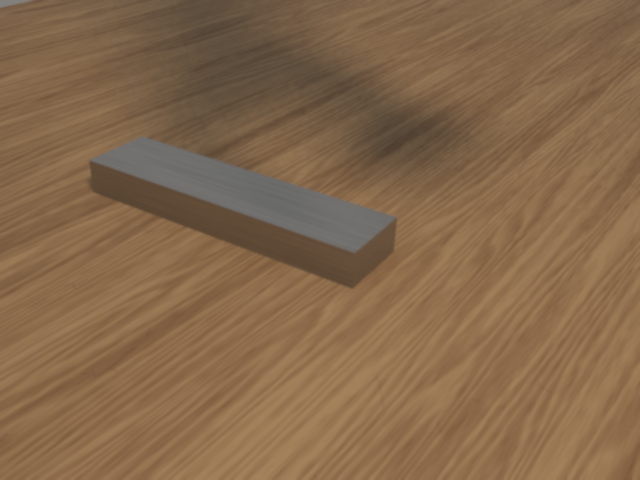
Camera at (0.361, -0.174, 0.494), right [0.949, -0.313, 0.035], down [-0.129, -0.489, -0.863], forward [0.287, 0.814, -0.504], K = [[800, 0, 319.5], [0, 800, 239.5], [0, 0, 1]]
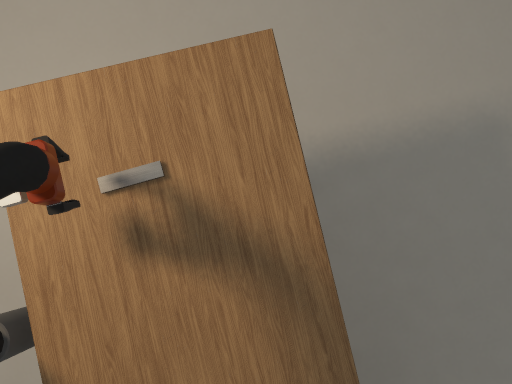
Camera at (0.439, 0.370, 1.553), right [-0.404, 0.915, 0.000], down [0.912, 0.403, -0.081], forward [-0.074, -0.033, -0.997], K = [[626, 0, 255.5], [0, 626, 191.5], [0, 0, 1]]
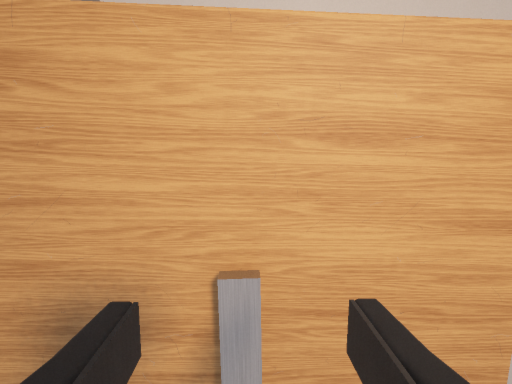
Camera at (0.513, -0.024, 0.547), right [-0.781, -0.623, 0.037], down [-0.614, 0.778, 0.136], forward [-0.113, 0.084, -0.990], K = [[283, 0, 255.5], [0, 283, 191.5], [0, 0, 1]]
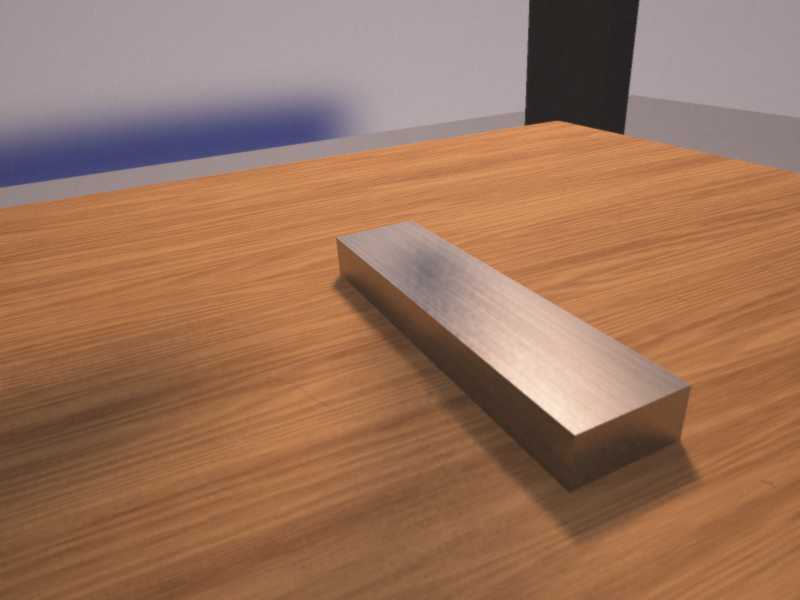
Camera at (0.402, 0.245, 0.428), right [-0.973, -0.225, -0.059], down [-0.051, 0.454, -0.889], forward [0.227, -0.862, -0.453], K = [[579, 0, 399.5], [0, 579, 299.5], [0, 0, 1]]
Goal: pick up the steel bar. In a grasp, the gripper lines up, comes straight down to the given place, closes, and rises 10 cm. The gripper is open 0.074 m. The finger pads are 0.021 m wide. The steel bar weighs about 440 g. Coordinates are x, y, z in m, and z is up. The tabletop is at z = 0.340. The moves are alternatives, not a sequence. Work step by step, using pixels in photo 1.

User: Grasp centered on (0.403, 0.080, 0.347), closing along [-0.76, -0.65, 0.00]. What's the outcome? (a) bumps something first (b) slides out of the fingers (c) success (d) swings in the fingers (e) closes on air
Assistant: Open fingertips: (127, 279) and (256, 195)
Their height above the table: 0.007 m
Way in: a finger hits the steel bar at (238, 171).
Answer: a

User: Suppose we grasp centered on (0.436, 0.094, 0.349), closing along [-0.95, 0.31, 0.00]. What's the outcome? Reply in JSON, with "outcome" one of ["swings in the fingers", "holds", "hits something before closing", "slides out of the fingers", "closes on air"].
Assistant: Open fingertips: (178, 196) and (368, 202)
Their height above the table: 0.009 m
Way in: a finger hits the steel bar at (175, 191).
Answer: {"outcome": "hits something before closing"}
